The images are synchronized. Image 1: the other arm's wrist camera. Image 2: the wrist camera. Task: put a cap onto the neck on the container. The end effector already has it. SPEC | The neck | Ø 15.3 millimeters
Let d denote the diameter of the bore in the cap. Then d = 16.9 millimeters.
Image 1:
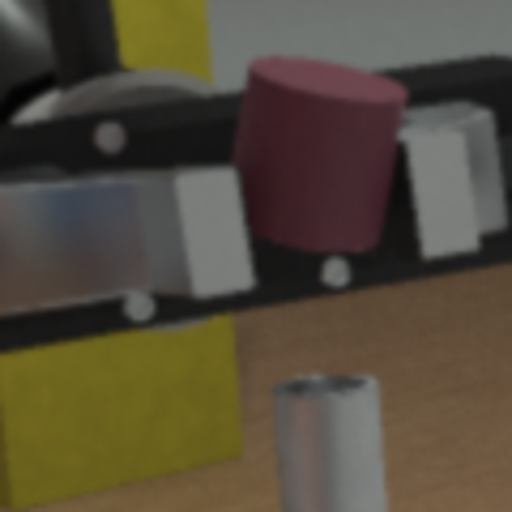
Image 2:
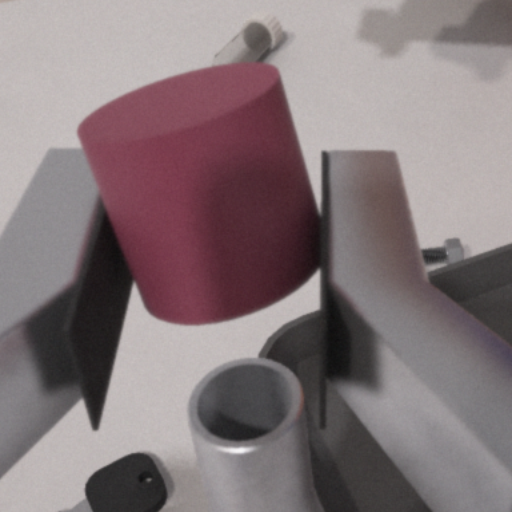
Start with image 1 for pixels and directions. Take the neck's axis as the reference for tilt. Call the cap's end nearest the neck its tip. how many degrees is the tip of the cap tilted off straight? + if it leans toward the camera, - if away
-10°
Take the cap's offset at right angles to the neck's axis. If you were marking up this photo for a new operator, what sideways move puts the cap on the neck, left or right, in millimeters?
Right, 2 mm
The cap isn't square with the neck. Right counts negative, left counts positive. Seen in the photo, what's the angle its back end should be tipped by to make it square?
14°
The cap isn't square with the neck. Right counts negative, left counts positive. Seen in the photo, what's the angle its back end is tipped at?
-14°
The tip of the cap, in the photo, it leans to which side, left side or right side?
left
